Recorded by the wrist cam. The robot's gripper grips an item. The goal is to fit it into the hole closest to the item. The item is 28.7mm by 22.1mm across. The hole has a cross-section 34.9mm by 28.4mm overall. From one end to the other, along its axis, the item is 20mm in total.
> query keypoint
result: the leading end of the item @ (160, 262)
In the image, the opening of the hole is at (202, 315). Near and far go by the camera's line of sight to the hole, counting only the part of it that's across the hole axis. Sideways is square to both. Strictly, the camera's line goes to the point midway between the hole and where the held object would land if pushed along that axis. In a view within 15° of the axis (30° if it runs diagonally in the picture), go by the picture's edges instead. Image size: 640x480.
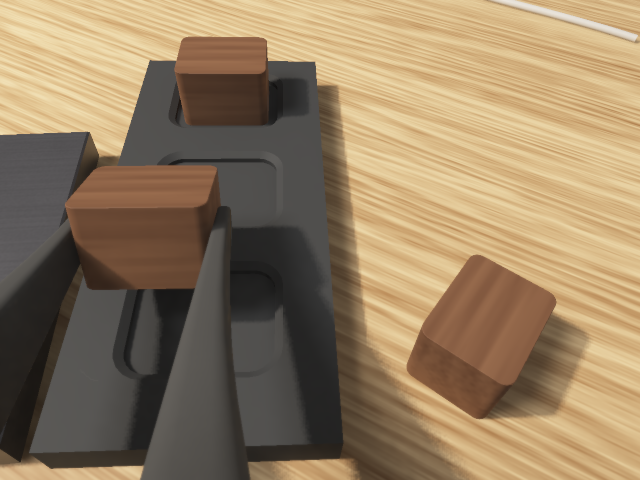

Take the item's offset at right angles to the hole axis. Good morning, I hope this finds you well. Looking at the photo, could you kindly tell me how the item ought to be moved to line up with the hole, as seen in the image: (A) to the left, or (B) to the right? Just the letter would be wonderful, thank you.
B

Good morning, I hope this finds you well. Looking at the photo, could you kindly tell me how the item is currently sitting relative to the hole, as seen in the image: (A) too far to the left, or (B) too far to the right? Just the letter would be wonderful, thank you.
A

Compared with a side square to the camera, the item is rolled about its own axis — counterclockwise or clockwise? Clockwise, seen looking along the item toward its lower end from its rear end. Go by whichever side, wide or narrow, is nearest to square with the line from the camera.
Clockwise

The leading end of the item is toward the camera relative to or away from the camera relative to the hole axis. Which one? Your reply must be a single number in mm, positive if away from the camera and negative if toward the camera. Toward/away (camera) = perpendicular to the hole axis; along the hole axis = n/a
12.3

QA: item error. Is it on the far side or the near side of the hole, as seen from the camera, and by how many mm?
Far side, 12.3 mm

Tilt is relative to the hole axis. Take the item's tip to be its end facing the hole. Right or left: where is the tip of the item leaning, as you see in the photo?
left

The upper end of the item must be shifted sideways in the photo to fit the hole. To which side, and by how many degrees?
Left, 7°

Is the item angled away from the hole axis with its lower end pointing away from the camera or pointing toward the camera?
Toward

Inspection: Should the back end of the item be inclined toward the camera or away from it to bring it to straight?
The back end should be inclined 19° toward the camera.

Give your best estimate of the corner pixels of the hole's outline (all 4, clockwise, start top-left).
(139, 268), (275, 266), (274, 368), (116, 372)

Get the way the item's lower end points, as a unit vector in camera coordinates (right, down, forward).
[-0.01, 0.86, 0.50]

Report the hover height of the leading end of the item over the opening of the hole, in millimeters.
9.0 mm

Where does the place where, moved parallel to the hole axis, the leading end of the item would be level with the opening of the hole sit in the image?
(167, 283)

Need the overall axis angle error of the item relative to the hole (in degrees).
21°
